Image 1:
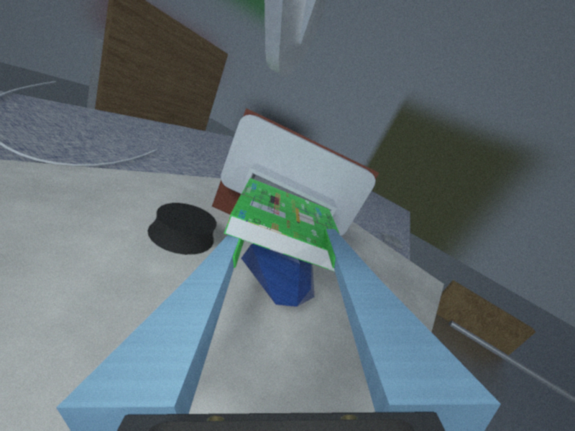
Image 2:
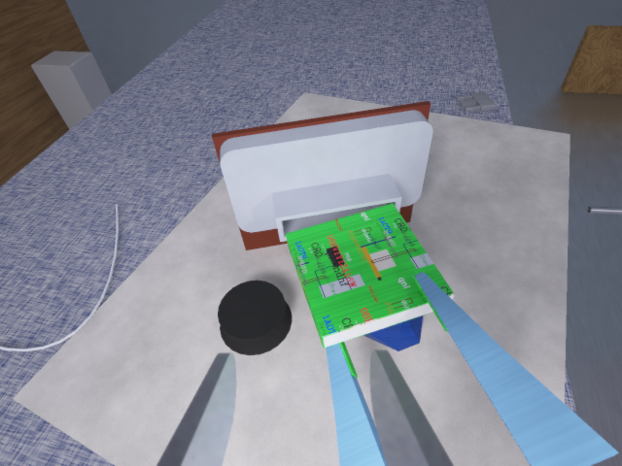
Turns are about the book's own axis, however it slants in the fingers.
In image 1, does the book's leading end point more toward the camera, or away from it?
away
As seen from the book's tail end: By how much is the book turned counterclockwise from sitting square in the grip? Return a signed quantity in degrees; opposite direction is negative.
-22
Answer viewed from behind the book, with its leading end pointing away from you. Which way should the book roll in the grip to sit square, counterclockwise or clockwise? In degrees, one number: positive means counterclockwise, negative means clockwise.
22
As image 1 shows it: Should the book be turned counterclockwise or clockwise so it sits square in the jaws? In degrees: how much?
22 deg counterclockwise
